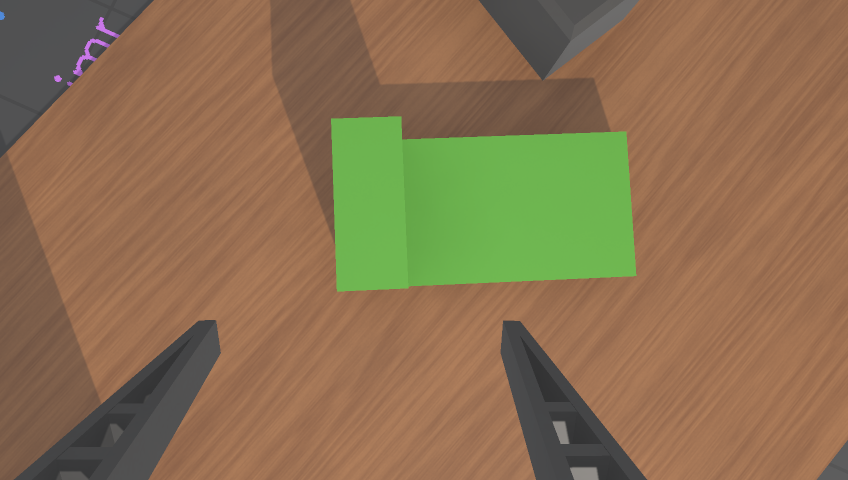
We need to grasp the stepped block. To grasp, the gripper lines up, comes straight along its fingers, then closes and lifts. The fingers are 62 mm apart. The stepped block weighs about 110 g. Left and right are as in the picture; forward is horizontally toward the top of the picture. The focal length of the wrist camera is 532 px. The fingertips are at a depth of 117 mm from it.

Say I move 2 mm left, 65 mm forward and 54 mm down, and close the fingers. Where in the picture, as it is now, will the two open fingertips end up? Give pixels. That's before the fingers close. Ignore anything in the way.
[276, 115] and [465, 118]

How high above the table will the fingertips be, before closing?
43 mm

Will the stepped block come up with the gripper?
Yes.

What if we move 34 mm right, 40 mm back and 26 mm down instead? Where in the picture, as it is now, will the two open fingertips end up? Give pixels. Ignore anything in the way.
[379, 479] and [612, 477]

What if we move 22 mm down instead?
[248, 326] and [486, 327]
